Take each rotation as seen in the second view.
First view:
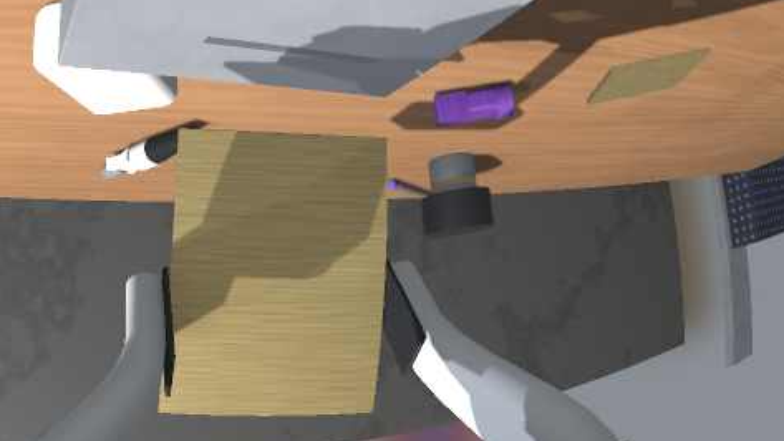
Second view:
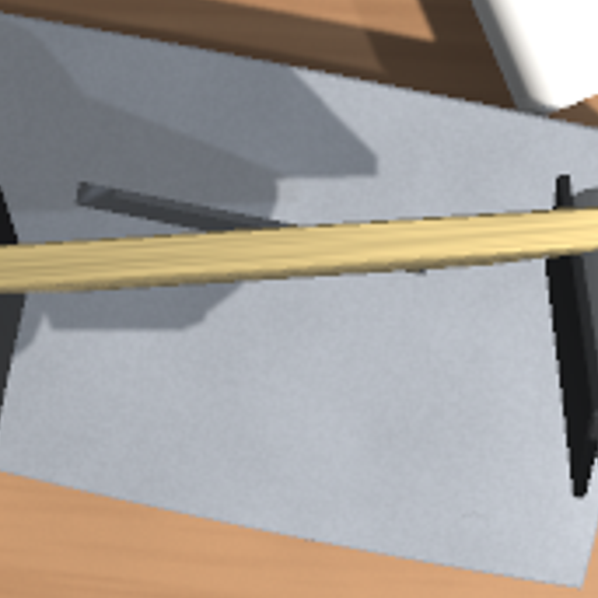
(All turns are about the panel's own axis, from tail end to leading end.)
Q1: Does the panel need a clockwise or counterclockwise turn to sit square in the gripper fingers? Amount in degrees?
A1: clockwise, 2.9°
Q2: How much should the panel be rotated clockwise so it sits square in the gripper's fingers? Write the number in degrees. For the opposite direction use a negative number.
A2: 2.9
